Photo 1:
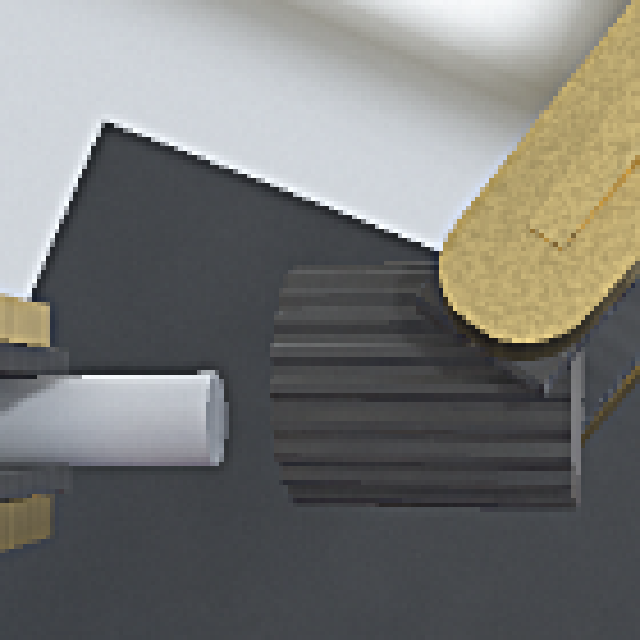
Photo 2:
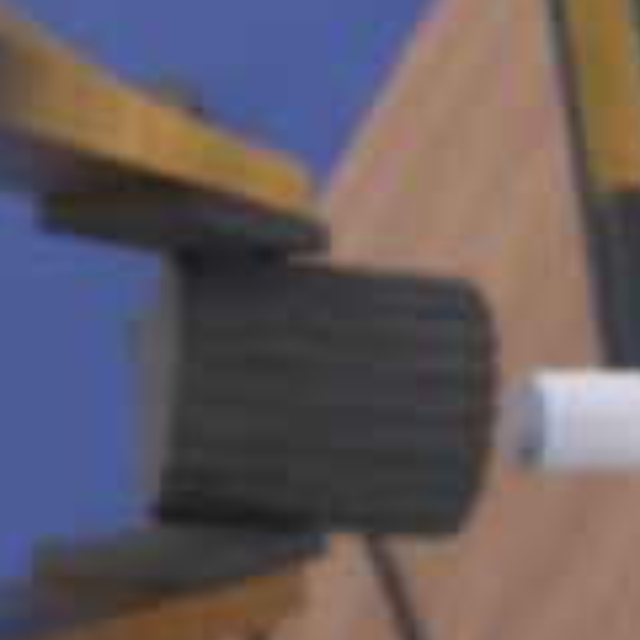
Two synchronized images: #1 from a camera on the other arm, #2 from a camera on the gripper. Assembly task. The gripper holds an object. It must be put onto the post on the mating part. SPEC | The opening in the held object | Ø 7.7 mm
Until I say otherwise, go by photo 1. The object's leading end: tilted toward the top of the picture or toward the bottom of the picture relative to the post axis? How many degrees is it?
1° up
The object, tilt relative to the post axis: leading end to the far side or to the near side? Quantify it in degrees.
5° to the far side
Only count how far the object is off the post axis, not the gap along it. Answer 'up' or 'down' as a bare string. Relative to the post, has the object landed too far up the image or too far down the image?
up
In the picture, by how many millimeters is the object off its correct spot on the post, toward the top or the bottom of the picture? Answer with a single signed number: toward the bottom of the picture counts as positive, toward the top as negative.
-2.6 mm
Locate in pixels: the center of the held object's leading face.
[300, 385]
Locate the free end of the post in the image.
[216, 419]
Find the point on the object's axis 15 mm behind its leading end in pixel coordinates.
[488, 385]
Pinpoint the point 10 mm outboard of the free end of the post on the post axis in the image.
[339, 417]
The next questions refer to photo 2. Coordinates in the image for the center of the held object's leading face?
[454, 408]
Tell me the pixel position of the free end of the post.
[527, 421]
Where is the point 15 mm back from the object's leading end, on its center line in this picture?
[252, 391]
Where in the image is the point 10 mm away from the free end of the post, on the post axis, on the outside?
[402, 421]
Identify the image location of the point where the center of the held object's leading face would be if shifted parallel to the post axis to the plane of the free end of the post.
[540, 409]
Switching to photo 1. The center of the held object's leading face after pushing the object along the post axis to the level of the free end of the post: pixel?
[215, 386]
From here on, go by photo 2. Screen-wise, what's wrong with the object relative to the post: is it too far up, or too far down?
It's too far up on the screen.
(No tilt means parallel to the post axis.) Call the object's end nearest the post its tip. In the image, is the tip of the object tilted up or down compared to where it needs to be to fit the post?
down
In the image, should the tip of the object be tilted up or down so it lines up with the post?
up
